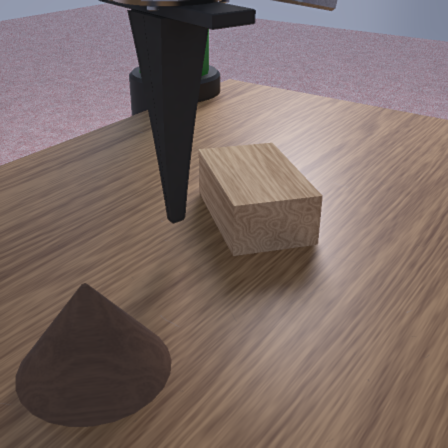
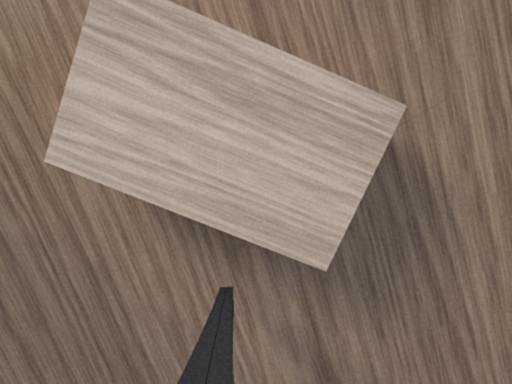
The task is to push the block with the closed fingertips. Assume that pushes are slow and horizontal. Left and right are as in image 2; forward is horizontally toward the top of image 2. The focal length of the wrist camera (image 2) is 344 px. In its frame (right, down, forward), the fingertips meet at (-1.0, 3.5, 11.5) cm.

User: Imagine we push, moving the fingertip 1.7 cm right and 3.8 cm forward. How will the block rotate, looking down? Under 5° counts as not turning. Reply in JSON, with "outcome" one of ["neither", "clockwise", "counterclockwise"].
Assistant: {"outcome": "counterclockwise"}

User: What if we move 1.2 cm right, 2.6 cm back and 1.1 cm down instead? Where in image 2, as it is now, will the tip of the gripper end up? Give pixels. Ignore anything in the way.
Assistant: (262, 343)

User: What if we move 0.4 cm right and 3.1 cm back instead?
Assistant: (239, 376)

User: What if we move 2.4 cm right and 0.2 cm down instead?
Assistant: (296, 293)

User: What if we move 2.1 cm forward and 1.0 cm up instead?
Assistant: (223, 249)
